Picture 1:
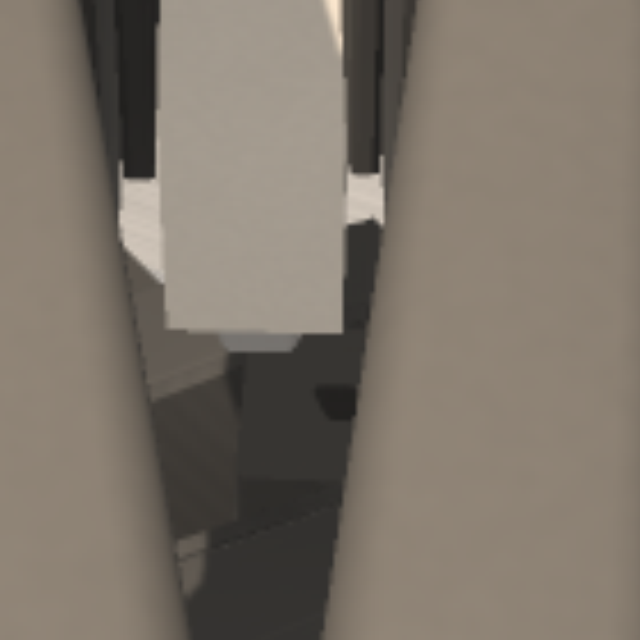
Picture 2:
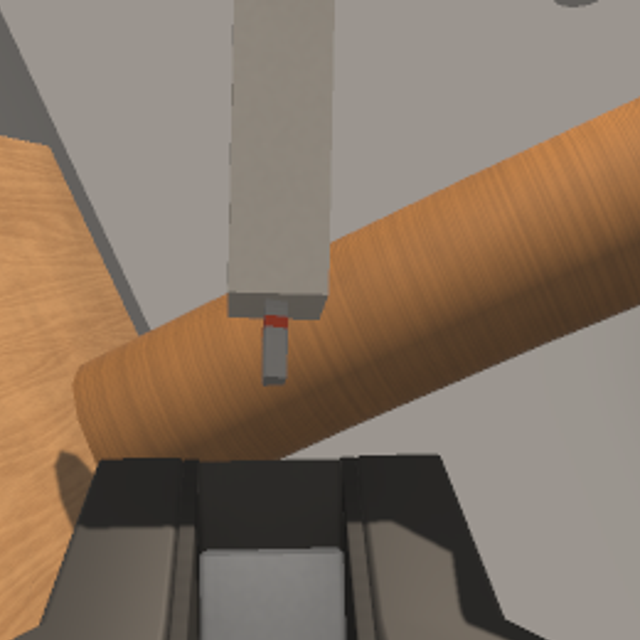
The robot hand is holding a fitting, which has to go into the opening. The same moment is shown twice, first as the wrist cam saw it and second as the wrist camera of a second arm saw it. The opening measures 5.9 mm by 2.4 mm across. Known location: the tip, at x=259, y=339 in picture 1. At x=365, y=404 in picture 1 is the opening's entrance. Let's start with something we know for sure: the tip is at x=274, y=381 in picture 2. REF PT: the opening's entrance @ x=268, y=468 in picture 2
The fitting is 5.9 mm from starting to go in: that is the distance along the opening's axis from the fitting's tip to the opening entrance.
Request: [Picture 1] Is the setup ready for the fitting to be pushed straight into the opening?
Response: No. Swing the fitting's back end 3° away from the viewer, pivoting on its tip. Shift the fitting 6.0 mm to the right. Then slide it straight in.
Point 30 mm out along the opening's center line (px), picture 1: x=373, y=29
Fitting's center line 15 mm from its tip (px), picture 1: x=255, y=164
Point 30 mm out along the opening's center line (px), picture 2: x=259, y=83
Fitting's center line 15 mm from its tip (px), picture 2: x=278, y=178
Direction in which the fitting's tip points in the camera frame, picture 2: [-0.02, 1.00, 0.00]
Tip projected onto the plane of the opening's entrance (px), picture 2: x=276, y=461
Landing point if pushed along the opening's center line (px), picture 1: x=260, y=406
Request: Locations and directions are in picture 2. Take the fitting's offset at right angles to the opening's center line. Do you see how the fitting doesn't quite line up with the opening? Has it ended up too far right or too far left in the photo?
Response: It's ended up too far right.
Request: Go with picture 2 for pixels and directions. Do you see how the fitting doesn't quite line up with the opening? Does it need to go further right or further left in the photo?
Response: It needs to go further left.
